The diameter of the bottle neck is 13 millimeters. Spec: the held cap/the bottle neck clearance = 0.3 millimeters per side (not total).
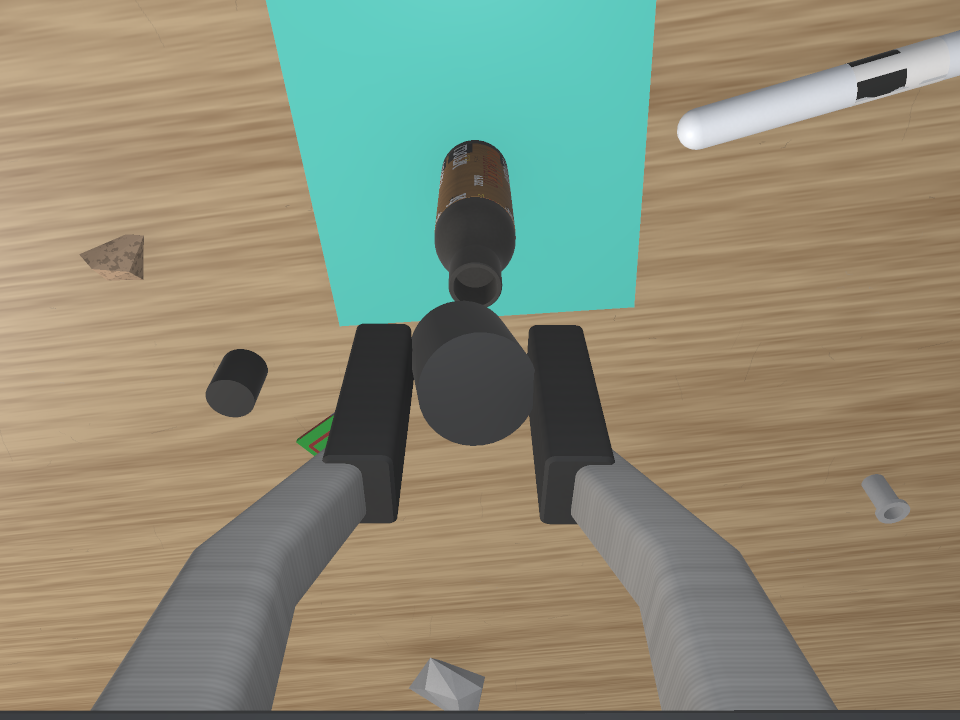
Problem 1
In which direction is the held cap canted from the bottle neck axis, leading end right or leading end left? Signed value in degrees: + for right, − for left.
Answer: -8.4
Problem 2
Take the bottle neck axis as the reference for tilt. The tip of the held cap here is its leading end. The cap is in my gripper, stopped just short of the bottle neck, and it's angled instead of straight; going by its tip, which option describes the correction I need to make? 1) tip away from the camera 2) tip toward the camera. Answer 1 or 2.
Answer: 2
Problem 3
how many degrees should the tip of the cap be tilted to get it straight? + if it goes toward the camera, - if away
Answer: +17.1°
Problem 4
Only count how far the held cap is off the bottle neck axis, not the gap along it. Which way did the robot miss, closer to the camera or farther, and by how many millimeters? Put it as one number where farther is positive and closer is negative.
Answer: -10.3 mm
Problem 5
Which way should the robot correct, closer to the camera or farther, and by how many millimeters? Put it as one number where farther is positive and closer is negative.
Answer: +10.3 mm
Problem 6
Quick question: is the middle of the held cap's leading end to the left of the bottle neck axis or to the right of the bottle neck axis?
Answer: Left
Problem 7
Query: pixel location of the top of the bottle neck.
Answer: [475, 287]
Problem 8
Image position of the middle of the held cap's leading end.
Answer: [460, 350]
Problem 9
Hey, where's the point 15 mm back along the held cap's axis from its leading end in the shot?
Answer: [472, 377]
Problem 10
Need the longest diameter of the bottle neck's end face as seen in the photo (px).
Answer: 54
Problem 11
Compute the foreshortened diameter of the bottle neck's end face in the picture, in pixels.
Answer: 47
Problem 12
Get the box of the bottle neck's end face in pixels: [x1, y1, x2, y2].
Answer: [448, 262, 502, 310]
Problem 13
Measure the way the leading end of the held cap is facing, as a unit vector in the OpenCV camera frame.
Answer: [-0.16, -0.31, 0.94]
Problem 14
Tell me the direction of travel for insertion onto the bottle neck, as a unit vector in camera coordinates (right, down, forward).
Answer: [-0.01, -0.58, 0.82]
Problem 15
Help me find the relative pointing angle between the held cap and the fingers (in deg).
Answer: 19.0
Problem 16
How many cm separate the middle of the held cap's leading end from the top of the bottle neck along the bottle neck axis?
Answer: 4.18 cm
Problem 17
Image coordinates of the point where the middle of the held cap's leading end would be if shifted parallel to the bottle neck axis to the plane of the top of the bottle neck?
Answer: [463, 247]
